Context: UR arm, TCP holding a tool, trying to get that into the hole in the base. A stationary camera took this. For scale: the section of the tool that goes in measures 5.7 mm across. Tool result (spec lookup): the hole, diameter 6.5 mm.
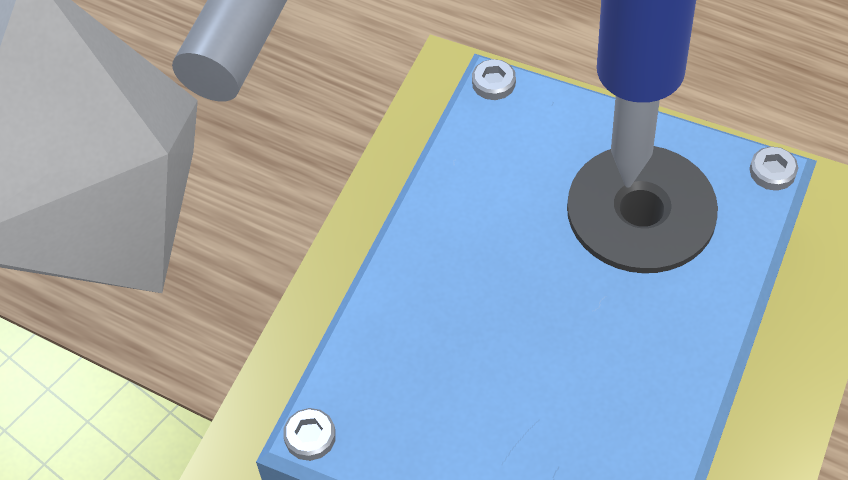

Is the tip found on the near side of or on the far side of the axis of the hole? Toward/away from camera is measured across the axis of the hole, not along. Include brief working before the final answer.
Tip at [627, 185], hole at [642, 204]
Gap along the axis ≈ 7.1 mm
Pushed straight in, it lands at [623, 213]
Its miss has a component of 11.5 px to the near side
Scale that way ≈ 5.7 px/mm
Offset = 11.5 / 5.7 = 2.0 mm
Answer: near side
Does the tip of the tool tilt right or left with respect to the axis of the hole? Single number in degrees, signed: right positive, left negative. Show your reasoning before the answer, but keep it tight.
Tip at [627, 185]
30 mm back along its center line: [643, 44]
If it were straight, that would be at [650, 45]
The difference has a component of 6.6 px left
At about 8.22 px/mm, that's 6.6 / 8.22 = 0.8 mm
Its tail end leans asin(0.8 / 30) = 2° that way, so its tip points right
Answer: 2
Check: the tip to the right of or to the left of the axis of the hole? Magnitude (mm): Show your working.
Tip at [627, 185], hole at [642, 204]
Gap along the axis ≈ 7.1 mm
Pushed straight in, it lands at [623, 213]
Its miss has a component of 17.4 px left
Scale that way ≈ 6.96 px/mm
Offset = 17.4 / 6.96 = 2.5 mm
Answer: 2.5 mm left
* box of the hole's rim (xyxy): [620, 186, 664, 223]
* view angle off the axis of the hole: 35°
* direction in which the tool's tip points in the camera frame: [0.05, 0.55, 0.83]
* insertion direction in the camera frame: [0.02, 0.55, 0.84]
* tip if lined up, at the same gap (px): [647, 176]
